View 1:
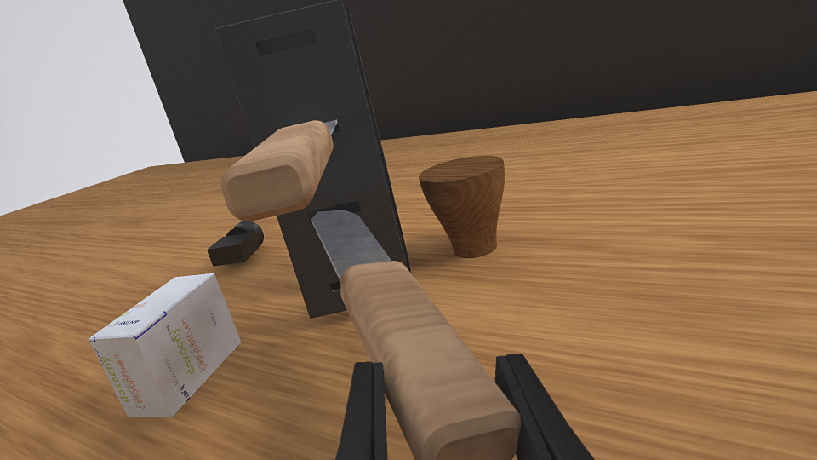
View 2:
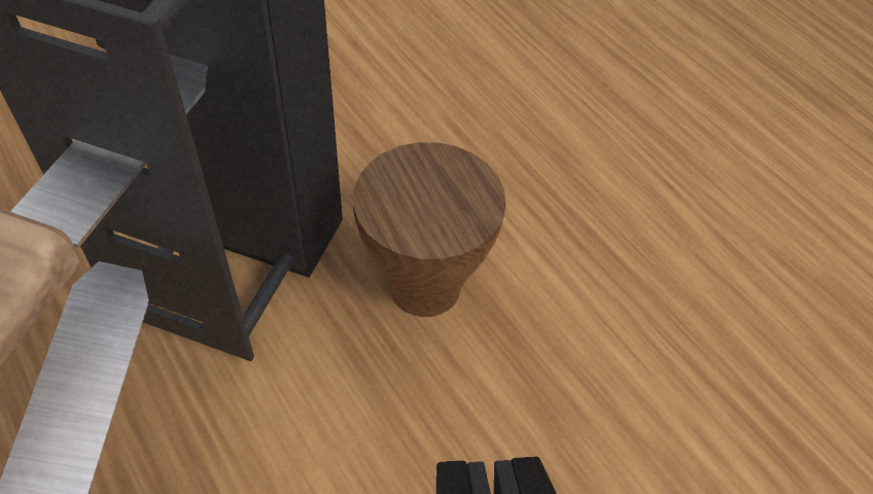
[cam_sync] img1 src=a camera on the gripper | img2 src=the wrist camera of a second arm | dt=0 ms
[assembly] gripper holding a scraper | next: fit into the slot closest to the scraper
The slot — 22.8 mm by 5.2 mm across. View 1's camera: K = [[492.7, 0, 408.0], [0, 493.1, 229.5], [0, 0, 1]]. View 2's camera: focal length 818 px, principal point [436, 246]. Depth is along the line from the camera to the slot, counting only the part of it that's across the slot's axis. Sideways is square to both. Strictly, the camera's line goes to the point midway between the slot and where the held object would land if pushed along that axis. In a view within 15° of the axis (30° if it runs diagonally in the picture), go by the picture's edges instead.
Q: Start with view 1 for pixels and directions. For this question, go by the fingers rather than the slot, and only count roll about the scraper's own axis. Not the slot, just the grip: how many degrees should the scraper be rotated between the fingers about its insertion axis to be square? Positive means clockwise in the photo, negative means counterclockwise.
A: -3°

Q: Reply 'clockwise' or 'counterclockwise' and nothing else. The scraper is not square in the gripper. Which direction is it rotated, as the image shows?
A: clockwise

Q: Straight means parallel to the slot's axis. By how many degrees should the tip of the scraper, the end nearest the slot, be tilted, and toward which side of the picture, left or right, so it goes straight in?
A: 16° to the right

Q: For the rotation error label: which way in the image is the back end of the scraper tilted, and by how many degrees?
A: Right, 16°

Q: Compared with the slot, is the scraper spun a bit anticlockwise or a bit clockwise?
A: clockwise

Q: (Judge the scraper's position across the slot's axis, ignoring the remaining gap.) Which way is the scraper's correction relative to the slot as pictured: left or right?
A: Right

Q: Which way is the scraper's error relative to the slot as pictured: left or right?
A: Left

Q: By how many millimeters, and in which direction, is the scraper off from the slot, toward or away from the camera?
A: 2.9 mm toward the camera
